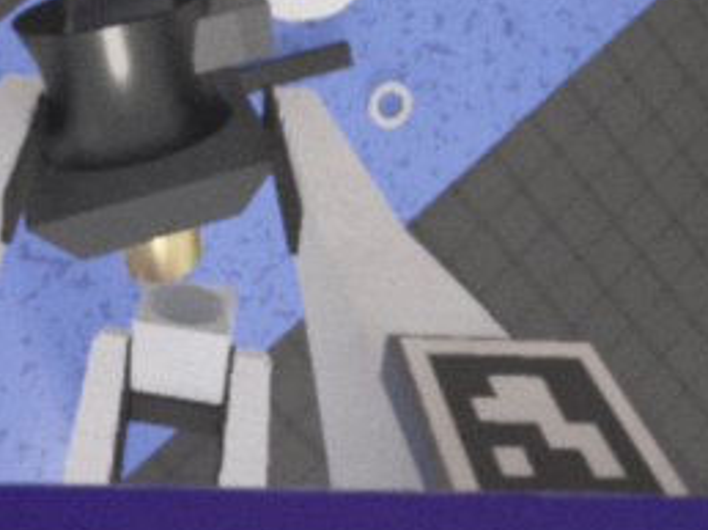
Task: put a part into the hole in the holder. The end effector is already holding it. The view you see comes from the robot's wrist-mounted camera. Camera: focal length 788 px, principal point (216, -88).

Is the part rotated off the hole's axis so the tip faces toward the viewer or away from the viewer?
Away
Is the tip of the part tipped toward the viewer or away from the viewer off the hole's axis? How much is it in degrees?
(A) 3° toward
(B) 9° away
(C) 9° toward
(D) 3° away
B
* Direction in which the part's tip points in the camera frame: [0.12, 0.92, 0.36]
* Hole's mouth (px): (186, 303)
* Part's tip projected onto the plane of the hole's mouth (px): (157, 370)
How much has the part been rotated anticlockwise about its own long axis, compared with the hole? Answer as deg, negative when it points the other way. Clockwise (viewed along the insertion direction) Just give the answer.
22
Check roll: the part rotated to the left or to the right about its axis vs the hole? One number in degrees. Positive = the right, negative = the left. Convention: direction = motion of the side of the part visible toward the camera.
22
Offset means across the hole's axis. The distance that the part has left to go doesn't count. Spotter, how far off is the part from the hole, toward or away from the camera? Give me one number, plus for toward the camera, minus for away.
+17.2 mm
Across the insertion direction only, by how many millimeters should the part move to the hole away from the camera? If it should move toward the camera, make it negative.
+17.2 mm
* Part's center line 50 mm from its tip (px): (115, 4)
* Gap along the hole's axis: 22.2 mm
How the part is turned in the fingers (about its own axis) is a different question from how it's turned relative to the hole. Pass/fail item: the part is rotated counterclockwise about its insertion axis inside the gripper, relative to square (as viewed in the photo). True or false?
True
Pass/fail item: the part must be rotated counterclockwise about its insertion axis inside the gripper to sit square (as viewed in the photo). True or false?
False
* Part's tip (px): (164, 260)
